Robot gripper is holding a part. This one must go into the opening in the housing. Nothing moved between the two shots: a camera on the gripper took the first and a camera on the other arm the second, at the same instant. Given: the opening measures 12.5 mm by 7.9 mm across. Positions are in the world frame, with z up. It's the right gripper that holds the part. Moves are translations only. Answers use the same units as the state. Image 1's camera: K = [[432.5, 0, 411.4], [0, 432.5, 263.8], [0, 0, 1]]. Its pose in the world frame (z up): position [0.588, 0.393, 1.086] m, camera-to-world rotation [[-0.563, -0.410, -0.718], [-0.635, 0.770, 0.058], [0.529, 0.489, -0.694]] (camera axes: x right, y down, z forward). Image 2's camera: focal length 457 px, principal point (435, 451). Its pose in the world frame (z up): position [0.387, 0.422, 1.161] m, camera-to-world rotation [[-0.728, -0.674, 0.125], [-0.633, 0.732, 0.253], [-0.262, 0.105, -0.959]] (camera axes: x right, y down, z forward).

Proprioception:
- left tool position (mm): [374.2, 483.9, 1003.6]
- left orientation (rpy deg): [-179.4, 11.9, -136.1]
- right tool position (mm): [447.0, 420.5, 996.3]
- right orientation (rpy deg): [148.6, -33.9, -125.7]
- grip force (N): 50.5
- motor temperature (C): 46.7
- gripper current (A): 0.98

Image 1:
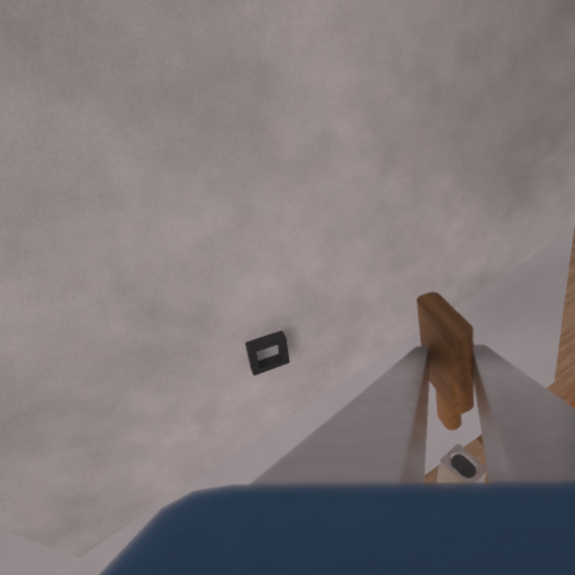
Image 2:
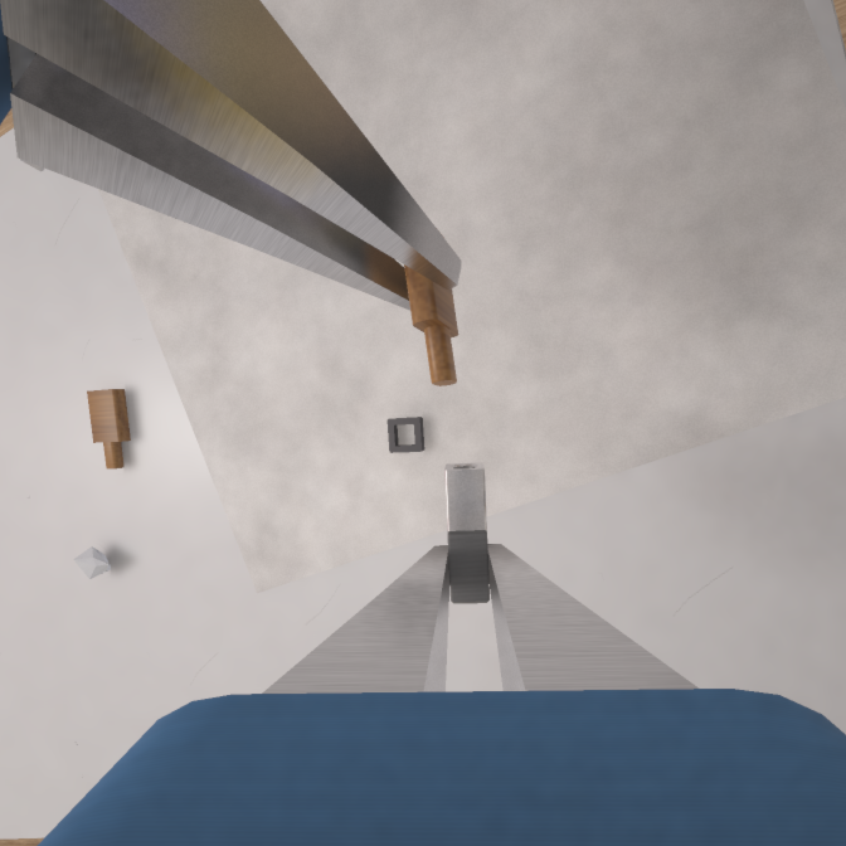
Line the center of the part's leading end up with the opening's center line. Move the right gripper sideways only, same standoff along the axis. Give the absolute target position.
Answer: [441.7, 415.4, 1002.9]
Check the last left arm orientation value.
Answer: [-179.4, 11.9, -136.1]
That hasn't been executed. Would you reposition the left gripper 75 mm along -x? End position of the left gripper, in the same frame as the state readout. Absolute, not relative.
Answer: [299.2, 483.9, 1003.6]
